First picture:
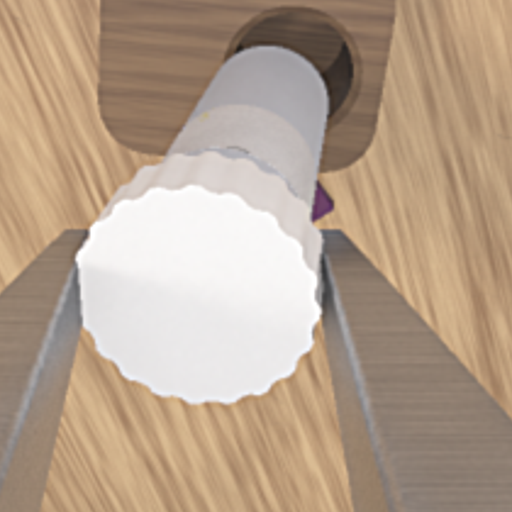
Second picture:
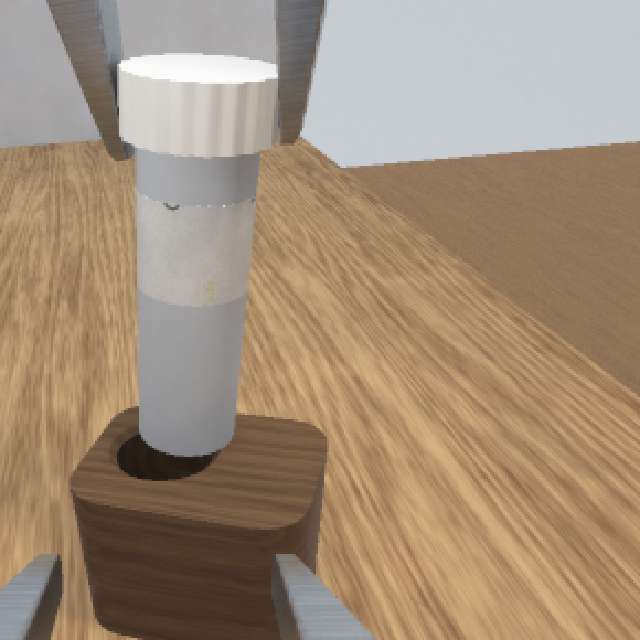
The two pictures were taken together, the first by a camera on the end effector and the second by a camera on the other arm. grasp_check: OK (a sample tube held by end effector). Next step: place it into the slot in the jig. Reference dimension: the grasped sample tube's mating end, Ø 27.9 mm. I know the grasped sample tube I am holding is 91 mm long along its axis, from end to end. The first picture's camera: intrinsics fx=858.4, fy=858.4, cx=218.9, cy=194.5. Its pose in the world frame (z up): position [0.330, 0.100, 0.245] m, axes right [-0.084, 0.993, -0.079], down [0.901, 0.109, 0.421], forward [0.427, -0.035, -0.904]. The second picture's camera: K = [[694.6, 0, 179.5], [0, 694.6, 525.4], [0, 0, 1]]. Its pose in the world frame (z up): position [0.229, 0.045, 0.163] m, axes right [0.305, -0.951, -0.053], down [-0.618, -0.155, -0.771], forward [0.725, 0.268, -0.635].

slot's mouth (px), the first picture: [291, 75]
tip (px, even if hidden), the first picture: [268, 103]
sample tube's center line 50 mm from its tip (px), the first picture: [237, 187]
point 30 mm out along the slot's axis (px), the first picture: [291, 119]
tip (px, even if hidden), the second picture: [186, 431]
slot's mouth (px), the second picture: [164, 448]
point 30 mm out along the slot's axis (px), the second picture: [157, 352]
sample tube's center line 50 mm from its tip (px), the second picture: [193, 261]
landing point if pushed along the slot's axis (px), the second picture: [186, 438]
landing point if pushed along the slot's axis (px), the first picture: [268, 100]

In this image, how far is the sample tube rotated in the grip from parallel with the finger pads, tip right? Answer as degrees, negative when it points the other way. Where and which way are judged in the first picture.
10

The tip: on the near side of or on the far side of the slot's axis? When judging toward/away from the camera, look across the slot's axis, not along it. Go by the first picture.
far side

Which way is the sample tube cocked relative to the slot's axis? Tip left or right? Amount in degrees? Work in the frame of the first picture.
right, 5°

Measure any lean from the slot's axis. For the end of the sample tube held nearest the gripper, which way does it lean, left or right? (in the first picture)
left
